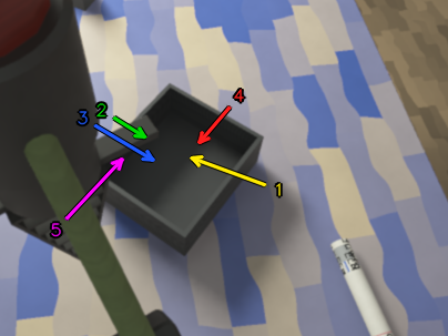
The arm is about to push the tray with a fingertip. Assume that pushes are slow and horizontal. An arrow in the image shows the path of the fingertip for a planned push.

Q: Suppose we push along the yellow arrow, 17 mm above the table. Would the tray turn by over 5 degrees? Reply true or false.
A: true
